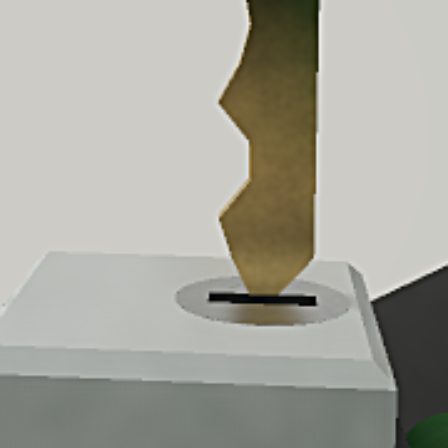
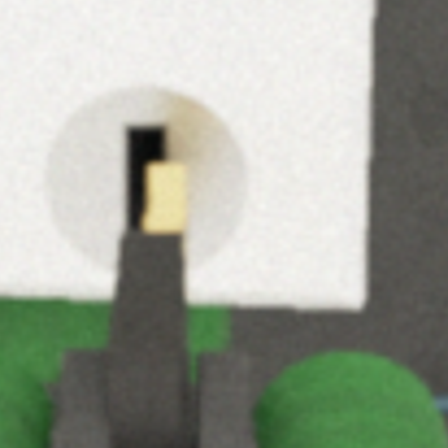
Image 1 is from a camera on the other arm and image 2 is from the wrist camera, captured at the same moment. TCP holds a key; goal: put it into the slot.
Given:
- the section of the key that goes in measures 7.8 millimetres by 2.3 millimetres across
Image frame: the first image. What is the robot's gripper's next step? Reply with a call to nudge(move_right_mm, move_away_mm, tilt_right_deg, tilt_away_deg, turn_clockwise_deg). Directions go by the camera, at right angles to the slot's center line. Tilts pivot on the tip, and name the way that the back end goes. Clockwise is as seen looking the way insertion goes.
nudge(0.0, -1.7, 1, -2, 3)
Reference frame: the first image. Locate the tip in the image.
(263, 291)
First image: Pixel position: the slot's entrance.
(262, 299)
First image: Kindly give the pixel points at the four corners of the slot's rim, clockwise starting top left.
(209, 292), (315, 296), (317, 306), (207, 302)
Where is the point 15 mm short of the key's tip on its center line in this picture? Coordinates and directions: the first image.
(266, 104)
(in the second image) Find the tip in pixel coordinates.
(170, 186)
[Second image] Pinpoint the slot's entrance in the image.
(145, 183)
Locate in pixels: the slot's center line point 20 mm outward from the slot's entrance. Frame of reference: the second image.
(123, 308)
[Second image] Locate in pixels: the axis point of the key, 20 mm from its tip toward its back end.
(164, 307)
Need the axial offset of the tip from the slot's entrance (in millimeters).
0
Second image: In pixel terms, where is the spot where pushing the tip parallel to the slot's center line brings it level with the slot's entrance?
(170, 184)
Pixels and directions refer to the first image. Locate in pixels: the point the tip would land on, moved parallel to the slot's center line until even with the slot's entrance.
(263, 293)
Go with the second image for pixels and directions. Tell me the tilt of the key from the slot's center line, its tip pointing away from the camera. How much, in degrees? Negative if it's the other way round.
+1
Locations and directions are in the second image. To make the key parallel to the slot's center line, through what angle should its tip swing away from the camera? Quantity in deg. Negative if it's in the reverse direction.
-1
